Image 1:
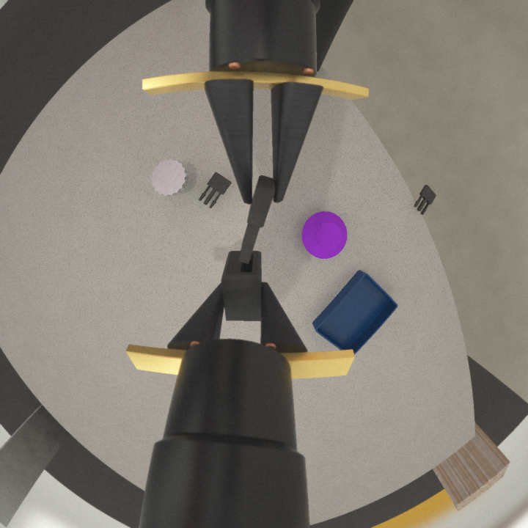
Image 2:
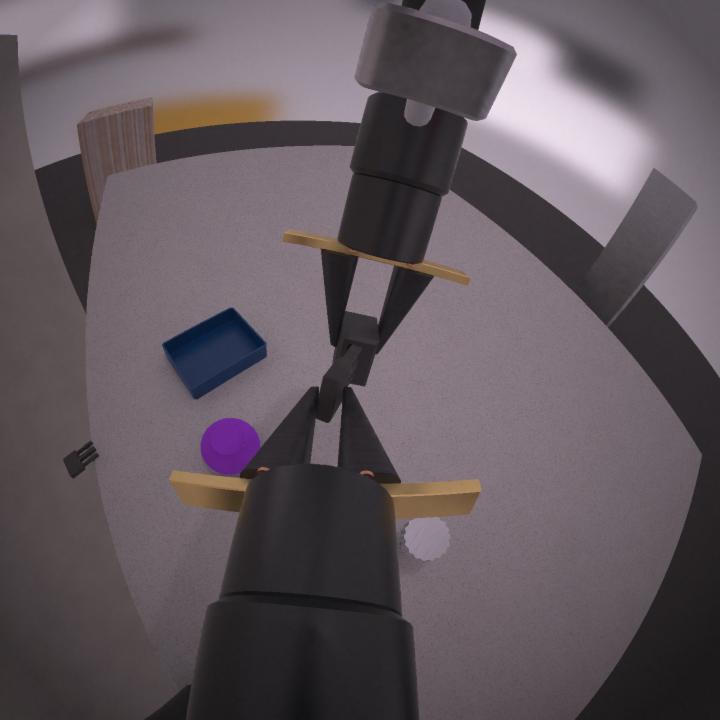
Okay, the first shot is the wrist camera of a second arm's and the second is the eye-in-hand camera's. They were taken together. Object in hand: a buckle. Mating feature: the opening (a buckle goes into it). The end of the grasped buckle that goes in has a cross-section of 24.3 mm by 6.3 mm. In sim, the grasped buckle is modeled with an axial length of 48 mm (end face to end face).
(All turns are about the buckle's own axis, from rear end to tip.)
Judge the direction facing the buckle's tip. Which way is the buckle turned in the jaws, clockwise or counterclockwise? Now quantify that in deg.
15° counterclockwise
